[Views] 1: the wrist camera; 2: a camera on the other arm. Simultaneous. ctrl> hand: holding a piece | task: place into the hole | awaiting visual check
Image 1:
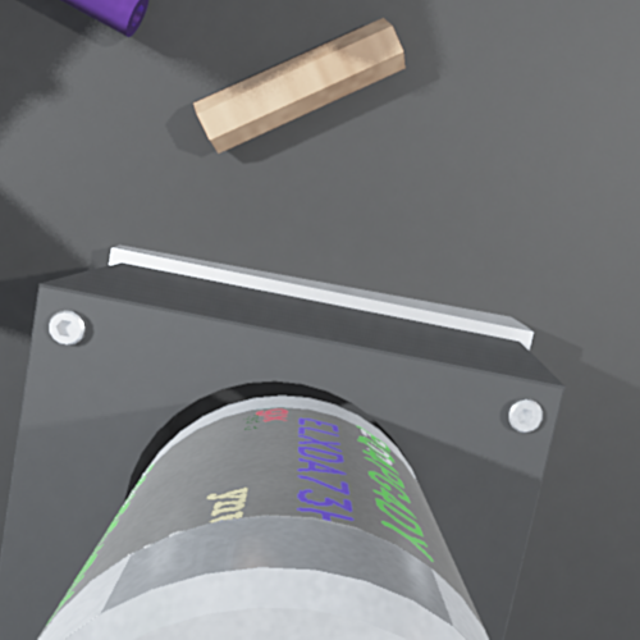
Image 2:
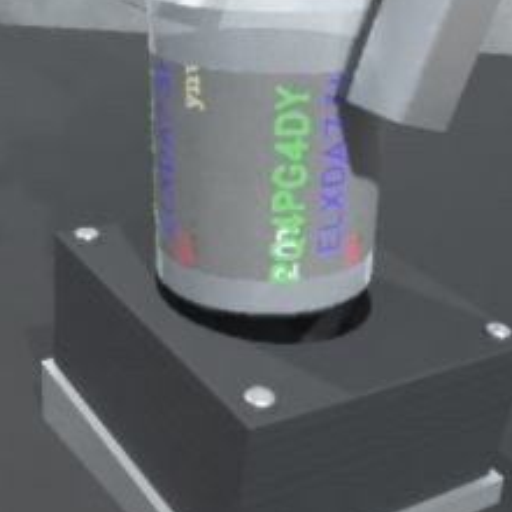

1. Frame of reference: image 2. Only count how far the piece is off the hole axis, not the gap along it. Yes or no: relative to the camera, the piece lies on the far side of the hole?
Yes

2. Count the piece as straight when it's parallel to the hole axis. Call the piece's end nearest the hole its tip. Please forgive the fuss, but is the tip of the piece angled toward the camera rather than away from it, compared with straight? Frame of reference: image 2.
Yes

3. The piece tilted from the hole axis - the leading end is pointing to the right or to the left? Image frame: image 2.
Right
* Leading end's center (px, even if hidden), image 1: (280, 538)
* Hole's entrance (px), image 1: (273, 526)
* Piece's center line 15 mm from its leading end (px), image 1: (277, 585)
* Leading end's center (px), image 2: (263, 274)
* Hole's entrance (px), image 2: (264, 287)
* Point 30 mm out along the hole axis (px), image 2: (283, 154)
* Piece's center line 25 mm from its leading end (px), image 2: (267, 161)
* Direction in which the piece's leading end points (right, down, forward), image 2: [-0.02, 0.87, 0.49]
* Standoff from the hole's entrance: 2 mm
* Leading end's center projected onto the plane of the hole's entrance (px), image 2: (262, 283)
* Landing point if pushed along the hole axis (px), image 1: (282, 531)
